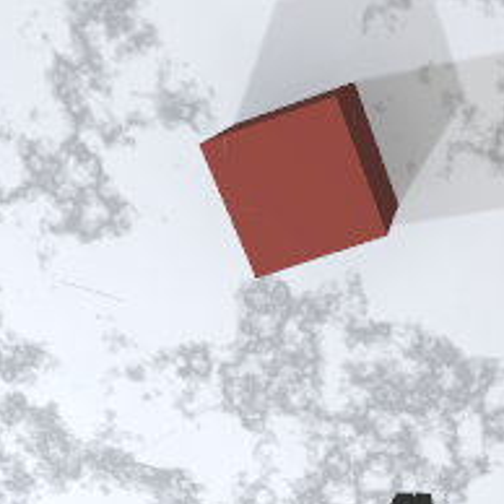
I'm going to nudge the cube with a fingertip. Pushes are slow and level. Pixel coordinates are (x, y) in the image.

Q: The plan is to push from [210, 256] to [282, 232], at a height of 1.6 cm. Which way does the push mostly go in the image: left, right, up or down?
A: right

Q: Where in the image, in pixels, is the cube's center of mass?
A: [306, 177]

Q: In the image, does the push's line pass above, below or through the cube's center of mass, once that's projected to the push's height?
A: Below it

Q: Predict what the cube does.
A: It slides, and turns counterclockwise by about 15° (seen from above).
